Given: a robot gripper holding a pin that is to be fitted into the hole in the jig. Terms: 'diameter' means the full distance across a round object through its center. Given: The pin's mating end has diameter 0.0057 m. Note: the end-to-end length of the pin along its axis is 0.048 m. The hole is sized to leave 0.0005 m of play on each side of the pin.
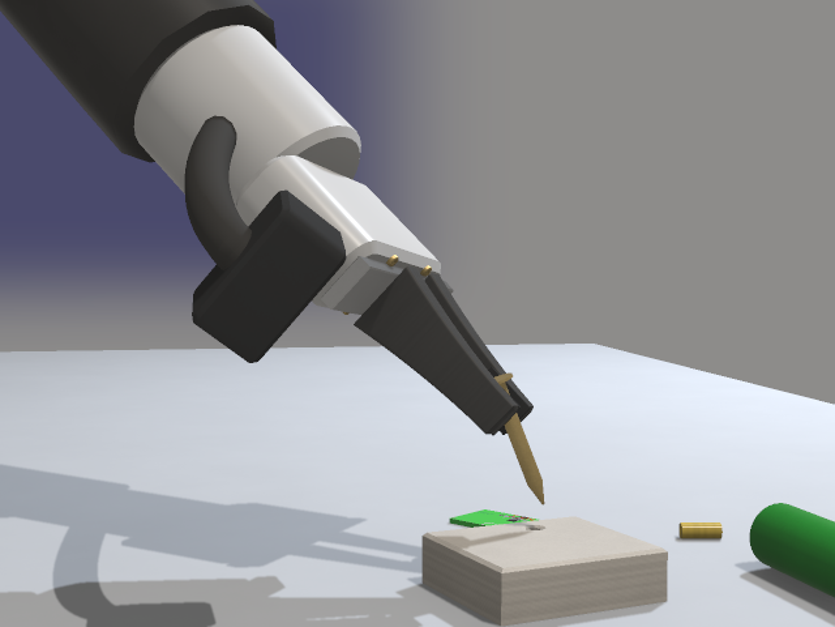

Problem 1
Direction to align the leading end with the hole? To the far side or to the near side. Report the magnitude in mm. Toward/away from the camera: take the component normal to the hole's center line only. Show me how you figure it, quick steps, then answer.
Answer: Leading end at [543, 504], hole at [533, 527]
Gap along the axis ≈ 8.2 mm
Pushed straight in, it lands at [543, 527]
Its miss has a component of 0.4 px to the far side
Scale that way ≈ 0.64 px/mm
Offset = 0.4 / 0.64 = 0.6 mm
Answer: Near side, 0.6 mm

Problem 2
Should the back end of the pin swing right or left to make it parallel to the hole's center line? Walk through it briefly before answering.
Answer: Leading end at [543, 504]
30 mm back along its center line: [513, 426]
If it were straight, that would be at [544, 420]
The difference has a component of 30.7 px left
At about 2.84 px/mm, that's 30.7 / 2.84 = 10.8 mm
Its back end leans asin(10.8 / 30) = 21° that way, so its leading end points right
Answer: Right

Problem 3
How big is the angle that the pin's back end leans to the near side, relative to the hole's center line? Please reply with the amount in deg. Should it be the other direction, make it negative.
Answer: 4

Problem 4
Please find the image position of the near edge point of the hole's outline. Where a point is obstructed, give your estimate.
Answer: [533, 529]

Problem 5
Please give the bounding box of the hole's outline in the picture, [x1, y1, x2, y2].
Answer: [524, 525, 543, 529]

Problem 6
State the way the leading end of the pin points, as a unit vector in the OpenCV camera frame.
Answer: [0.36, 0.93, 0.09]

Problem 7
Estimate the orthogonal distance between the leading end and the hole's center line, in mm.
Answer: 3.4 mm
